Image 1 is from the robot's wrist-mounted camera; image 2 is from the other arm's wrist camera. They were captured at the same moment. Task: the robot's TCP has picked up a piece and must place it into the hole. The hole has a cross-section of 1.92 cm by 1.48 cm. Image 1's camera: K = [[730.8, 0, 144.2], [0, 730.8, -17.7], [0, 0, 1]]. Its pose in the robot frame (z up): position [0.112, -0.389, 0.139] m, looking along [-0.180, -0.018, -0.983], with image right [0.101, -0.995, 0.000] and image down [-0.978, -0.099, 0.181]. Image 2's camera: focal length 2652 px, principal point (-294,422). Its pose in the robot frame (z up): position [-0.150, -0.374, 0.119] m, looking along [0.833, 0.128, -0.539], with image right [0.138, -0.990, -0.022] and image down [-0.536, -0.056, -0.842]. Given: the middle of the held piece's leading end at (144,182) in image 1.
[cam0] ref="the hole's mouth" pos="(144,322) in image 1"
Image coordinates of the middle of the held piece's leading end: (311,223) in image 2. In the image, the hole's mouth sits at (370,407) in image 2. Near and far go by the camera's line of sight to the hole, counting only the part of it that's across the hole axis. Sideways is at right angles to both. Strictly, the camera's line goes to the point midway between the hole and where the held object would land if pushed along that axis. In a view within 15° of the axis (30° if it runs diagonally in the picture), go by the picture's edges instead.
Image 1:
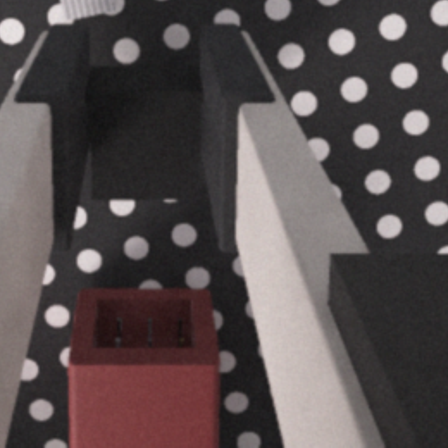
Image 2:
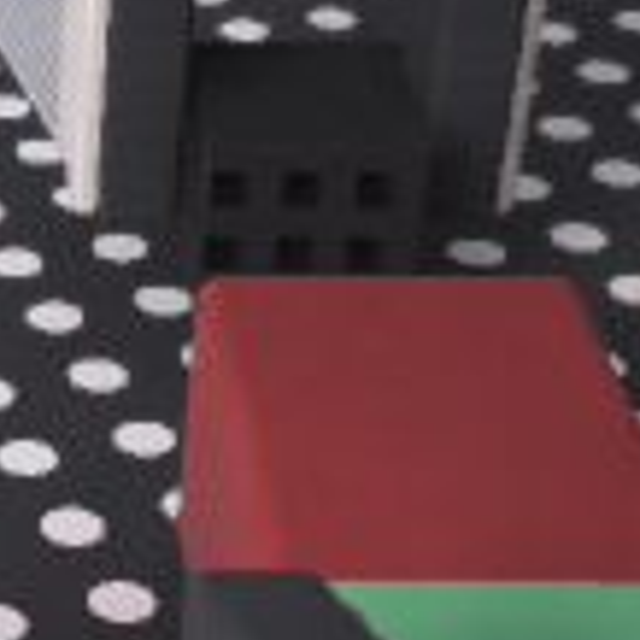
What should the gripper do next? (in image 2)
It's lined up and straight, so push it straight in.
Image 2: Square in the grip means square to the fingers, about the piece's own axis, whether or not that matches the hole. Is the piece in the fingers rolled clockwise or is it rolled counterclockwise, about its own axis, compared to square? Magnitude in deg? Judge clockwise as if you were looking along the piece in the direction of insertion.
Counterclockwise, 1 degree
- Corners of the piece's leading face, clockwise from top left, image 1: (95,166), (192,165), (198,200), (91,201)
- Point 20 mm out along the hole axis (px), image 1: (144,226)
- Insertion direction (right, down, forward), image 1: [0.00, 0.98, 0.18]
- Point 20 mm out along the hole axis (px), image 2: (327,276)
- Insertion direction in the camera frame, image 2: [-0.04, 0.54, -0.84]
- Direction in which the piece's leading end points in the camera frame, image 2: [-0.04, 0.54, -0.84]
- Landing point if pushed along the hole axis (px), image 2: (371,407)
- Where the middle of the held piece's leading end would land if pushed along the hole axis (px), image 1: (144,322)
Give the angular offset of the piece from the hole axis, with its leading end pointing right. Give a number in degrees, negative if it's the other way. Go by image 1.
0
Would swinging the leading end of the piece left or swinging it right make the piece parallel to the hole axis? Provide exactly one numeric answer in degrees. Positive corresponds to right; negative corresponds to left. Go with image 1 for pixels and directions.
0
